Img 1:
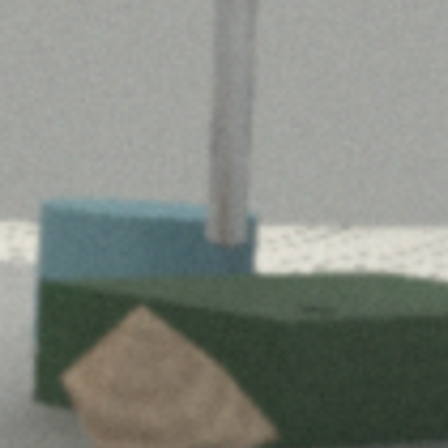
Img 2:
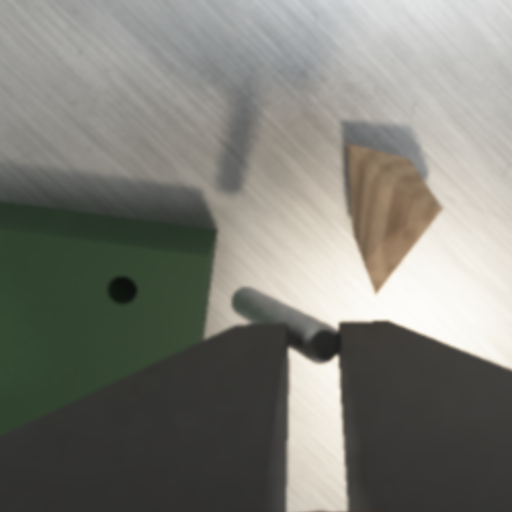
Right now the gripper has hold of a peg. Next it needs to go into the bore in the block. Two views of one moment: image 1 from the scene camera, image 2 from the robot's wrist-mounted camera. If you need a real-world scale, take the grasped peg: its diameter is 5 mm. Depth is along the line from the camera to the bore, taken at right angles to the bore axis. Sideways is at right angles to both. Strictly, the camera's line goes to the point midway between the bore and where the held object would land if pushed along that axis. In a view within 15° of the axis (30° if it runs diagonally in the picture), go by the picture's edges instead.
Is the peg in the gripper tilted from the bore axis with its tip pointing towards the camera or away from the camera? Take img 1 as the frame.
away
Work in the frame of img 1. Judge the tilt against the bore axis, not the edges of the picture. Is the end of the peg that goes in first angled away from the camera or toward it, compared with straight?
away
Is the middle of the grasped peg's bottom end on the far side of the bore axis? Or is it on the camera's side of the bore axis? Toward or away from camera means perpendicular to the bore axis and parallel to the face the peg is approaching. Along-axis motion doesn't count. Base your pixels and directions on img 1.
camera's side
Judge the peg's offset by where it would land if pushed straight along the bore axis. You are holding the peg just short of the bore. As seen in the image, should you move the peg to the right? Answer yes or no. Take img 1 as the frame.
Yes
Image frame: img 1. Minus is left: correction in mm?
12 mm
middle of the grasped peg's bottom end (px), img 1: (226, 240)
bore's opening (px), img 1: (318, 310)
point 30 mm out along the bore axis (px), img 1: (333, 80)
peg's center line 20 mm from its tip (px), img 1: (232, 93)
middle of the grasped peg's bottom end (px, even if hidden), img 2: (244, 301)
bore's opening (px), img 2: (122, 290)
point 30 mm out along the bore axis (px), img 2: (75, 363)
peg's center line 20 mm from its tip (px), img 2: (277, 319)
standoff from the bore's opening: 10 mm
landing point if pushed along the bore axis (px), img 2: (249, 281)
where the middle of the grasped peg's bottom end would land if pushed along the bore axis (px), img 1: (221, 319)
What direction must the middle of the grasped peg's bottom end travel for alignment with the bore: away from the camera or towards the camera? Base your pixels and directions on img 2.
away
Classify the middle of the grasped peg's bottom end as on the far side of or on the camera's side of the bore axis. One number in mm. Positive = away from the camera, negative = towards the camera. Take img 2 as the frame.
-10
